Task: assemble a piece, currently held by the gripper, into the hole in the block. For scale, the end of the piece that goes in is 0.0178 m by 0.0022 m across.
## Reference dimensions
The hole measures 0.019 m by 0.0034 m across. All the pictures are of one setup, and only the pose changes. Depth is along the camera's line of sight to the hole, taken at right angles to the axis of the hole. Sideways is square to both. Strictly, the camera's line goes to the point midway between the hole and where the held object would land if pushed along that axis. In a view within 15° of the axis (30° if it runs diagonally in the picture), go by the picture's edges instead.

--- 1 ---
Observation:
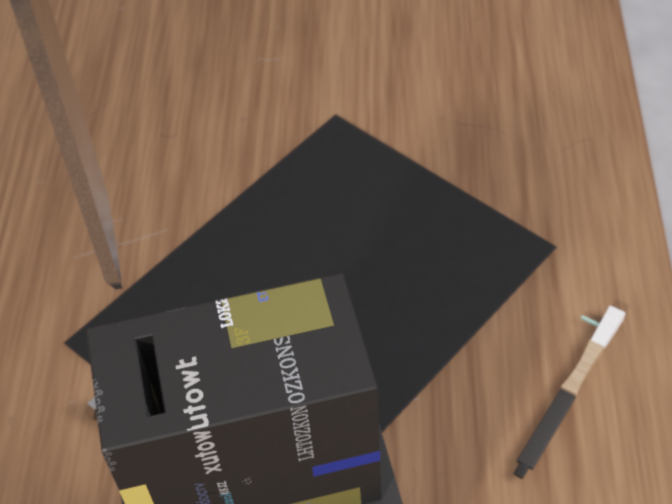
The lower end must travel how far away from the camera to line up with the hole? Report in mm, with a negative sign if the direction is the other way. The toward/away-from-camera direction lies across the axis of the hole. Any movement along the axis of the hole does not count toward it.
8.2

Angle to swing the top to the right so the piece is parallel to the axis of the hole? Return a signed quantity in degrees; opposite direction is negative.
-0.7

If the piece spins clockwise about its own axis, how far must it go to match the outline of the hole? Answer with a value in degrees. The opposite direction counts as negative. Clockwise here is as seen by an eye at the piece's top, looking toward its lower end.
-0.9

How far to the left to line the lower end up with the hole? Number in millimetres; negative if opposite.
0.6
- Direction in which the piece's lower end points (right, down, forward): [0.00, 0.58, 0.81]
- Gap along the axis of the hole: 45.1 mm

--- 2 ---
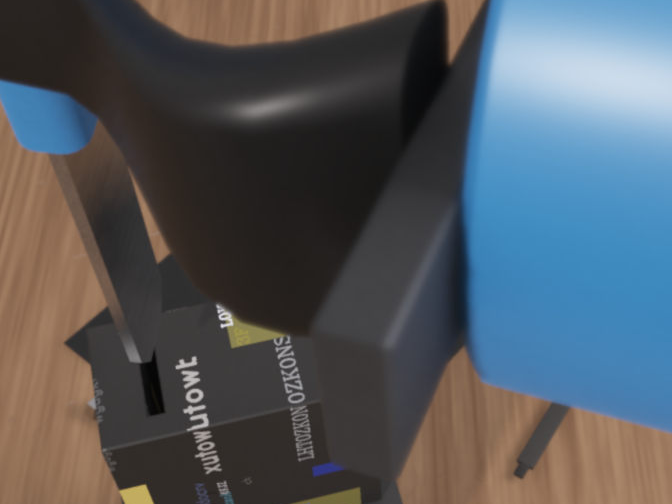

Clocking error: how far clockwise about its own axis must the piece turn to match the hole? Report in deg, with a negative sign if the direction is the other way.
-21.2

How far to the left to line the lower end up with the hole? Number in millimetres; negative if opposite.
2.7
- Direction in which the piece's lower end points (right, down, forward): [-0.02, 0.50, 0.87]
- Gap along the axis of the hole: 11.1 mm

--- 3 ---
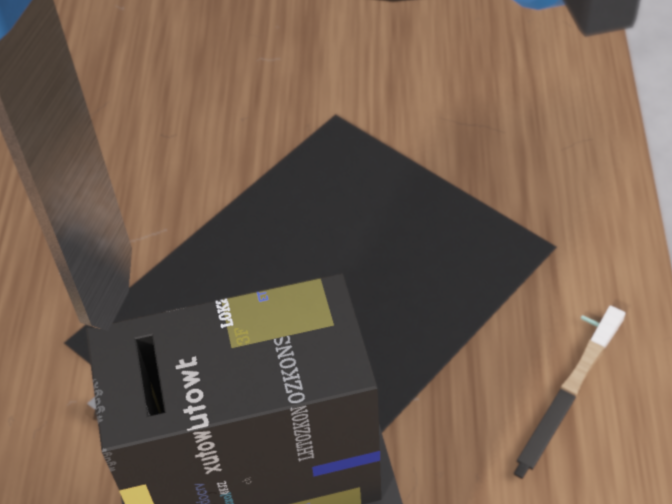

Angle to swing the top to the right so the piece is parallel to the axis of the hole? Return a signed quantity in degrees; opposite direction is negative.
0.0

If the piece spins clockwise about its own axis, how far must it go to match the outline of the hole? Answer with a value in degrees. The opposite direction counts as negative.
-30.6

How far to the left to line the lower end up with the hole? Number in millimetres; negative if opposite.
-2.0
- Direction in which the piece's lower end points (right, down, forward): [0.02, 0.59, 0.81]
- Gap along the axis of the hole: 23.0 mm

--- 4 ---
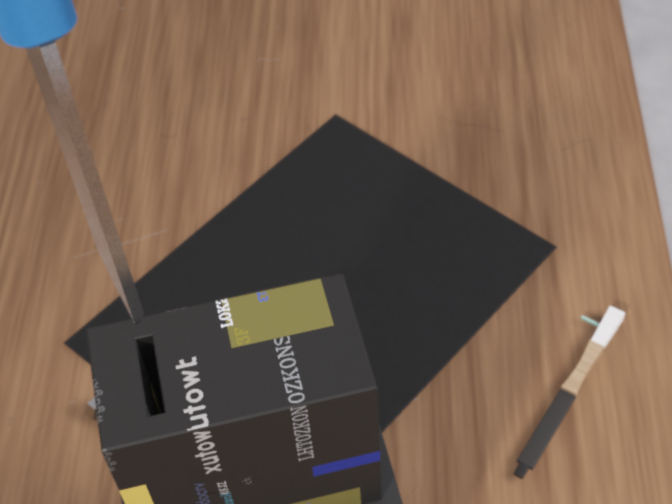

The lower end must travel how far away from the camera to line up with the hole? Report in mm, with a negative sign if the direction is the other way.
-3.9

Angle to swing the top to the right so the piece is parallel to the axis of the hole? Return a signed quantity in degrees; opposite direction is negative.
0.0

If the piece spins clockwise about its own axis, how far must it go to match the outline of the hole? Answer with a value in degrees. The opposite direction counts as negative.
14.5
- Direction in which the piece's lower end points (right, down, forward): [0.02, 0.59, 0.81]
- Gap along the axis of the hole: 18.3 mm

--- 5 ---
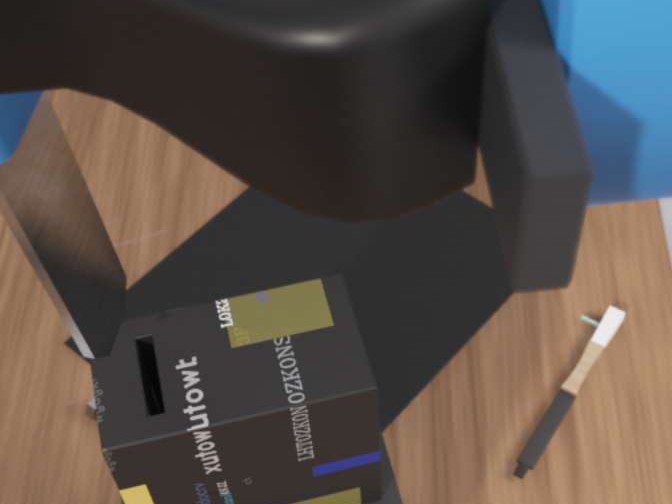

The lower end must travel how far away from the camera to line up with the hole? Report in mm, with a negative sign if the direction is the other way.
-4.3

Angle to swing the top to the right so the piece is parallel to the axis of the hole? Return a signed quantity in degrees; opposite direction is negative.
2.7

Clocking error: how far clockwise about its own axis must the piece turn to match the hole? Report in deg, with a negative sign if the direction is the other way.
-27.8

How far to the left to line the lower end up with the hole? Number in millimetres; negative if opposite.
-3.8
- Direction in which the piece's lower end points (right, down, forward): [0.01, 0.46, 0.89]
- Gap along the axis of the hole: 11.0 mm

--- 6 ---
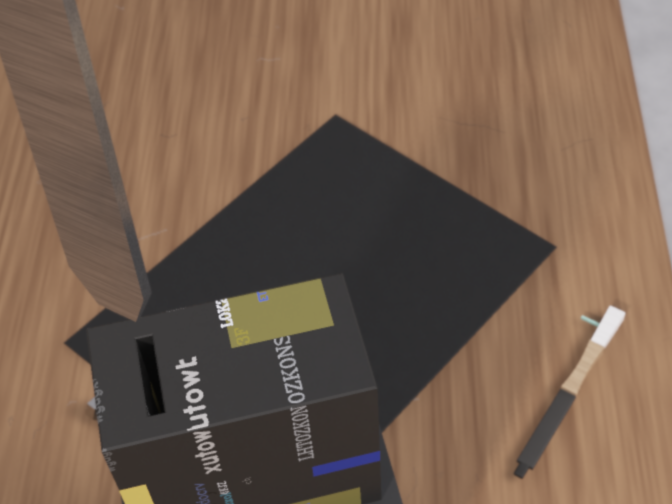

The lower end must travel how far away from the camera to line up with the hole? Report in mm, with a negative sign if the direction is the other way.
1.2

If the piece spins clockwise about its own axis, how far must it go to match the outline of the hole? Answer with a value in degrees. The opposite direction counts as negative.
43.7

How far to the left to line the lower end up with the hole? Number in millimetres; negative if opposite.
-1.5
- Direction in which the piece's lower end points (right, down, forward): [0.05, 0.72, 0.70]
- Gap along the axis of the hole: 24.6 mm

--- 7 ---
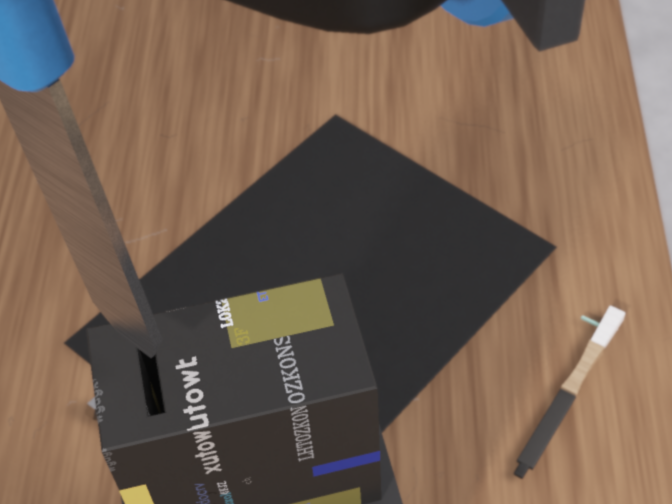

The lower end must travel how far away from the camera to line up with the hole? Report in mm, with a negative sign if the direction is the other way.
-1.9

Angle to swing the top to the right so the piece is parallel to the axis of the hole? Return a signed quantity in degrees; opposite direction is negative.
2.4

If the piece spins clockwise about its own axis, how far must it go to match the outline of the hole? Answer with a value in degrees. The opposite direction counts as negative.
35.5

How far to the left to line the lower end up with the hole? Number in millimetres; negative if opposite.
-0.4
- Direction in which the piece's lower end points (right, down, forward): [0.08, 0.62, 0.78]
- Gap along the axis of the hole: 8.3 mm

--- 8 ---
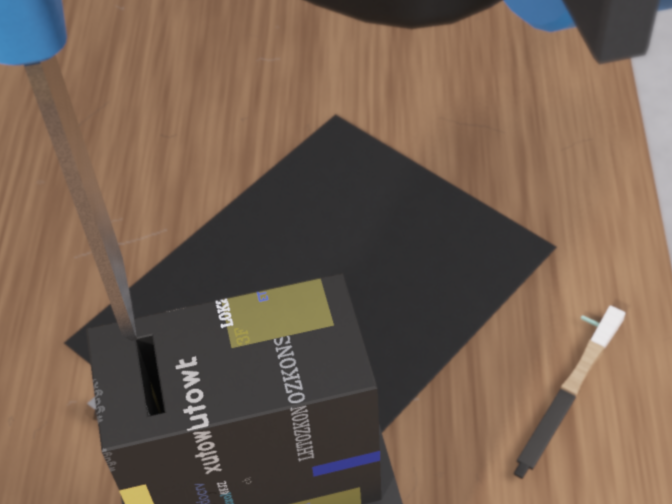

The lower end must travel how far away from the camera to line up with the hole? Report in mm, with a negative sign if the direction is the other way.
0.0

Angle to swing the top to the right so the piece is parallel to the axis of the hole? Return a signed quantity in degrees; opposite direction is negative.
0.0

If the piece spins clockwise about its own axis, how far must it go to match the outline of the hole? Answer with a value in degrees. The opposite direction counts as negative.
0.0

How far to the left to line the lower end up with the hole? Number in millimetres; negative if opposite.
0.0
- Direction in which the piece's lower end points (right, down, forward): [0.02, 0.59, 0.81]
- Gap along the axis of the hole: 19.0 mm
